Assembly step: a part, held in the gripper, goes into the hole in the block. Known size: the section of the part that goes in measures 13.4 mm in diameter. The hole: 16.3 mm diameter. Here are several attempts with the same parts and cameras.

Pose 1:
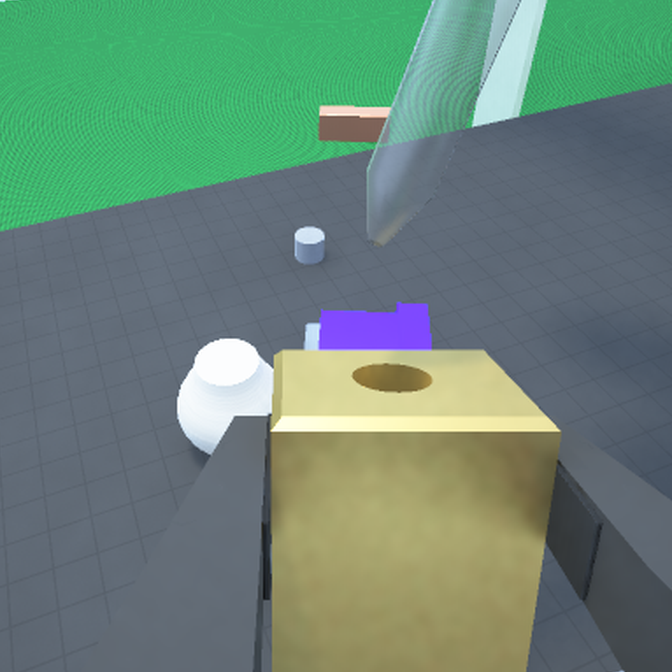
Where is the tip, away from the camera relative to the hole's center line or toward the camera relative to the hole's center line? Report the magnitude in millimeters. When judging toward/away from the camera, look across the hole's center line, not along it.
Away, 0.6 mm

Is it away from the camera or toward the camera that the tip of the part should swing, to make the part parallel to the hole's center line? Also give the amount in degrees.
Toward, 5.1 degrees

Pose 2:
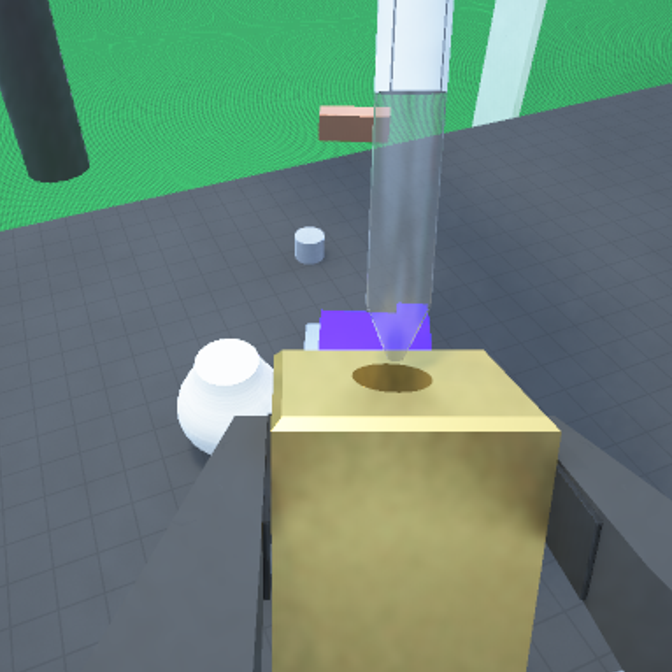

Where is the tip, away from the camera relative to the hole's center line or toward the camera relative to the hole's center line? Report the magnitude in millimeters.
Away, 7.0 mm

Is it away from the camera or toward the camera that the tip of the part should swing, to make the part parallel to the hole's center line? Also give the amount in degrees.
0.0 degrees

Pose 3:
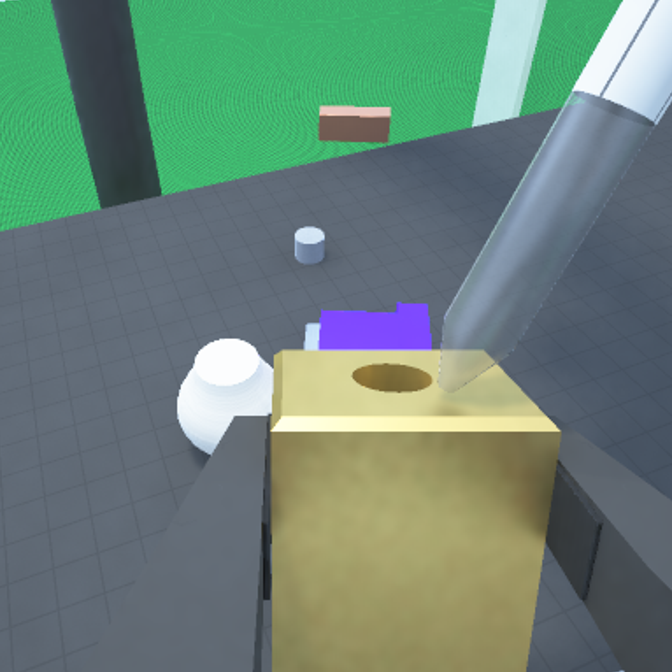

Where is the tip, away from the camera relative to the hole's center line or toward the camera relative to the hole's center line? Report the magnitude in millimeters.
Toward, 9.2 mm

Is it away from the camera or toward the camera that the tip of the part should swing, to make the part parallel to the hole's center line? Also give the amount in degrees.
Toward, 0.8 degrees

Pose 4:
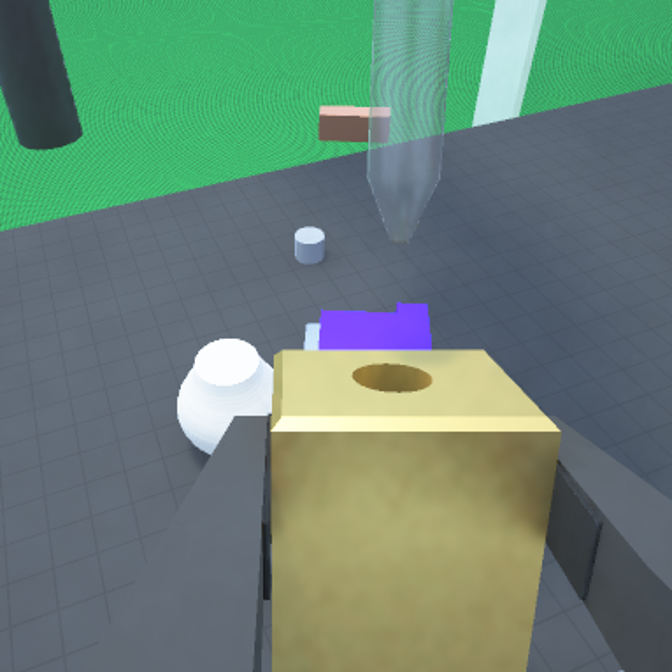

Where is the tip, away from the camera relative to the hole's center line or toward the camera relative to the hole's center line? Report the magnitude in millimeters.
0.0 mm

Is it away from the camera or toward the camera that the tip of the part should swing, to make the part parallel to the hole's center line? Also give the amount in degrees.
0.0 degrees

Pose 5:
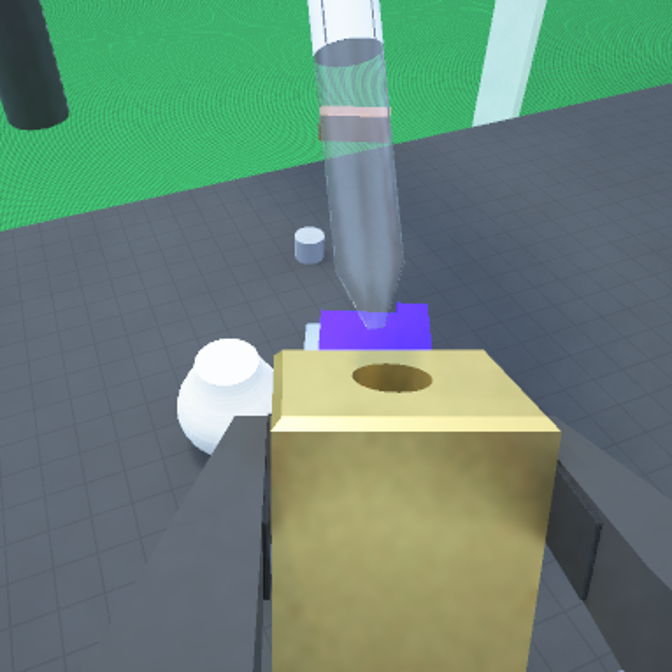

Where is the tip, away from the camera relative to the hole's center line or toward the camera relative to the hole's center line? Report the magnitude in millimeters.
Toward, 3.0 mm

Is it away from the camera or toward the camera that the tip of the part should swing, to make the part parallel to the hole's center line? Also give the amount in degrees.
Away, 14.0 degrees

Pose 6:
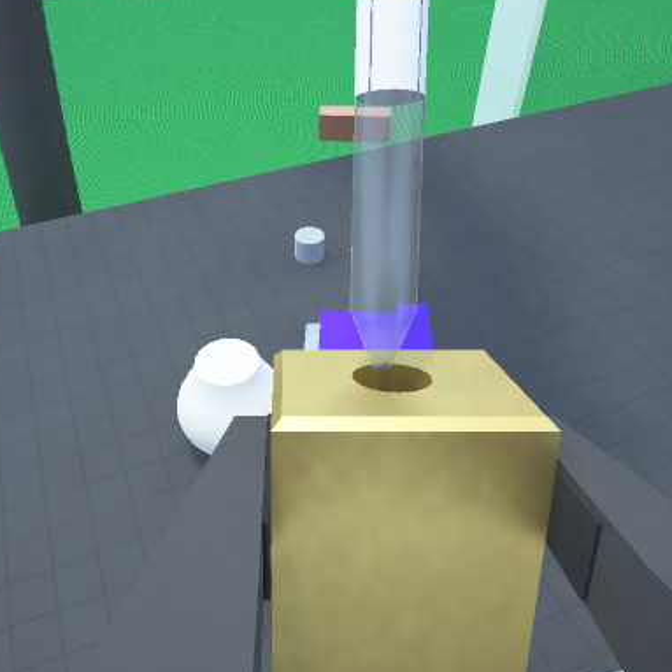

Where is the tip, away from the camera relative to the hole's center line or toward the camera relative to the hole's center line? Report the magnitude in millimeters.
Away, 0.3 mm

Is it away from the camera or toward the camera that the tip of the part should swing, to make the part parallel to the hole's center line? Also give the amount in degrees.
Away, 9.7 degrees

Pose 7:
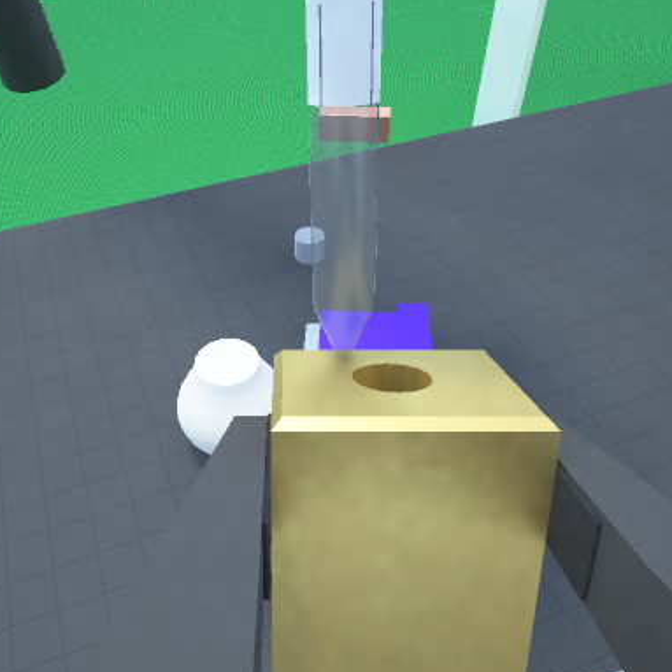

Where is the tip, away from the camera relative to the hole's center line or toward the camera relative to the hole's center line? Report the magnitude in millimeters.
Away, 12.2 mm

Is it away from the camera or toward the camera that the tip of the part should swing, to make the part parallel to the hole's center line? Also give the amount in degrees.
Toward, 8.5 degrees

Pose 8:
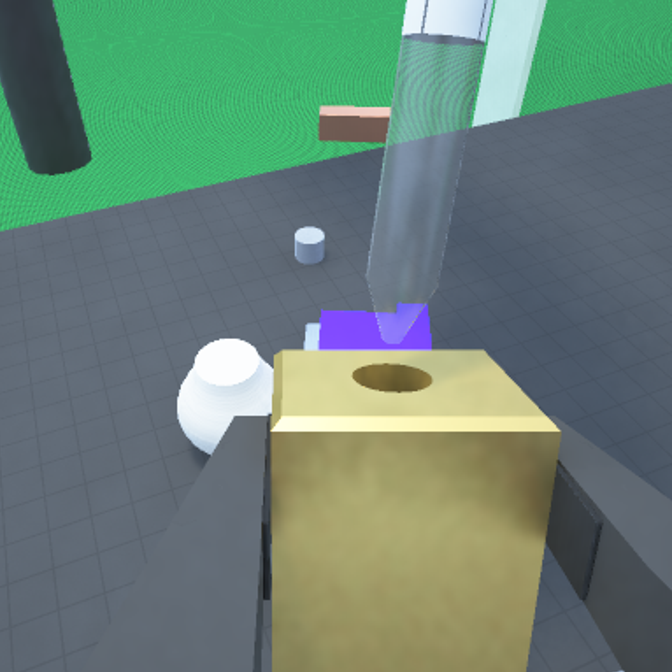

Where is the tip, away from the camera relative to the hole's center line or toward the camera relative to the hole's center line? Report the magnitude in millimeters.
Toward, 4.3 mm

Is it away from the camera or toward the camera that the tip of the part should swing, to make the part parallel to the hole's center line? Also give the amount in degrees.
Toward, 2.0 degrees
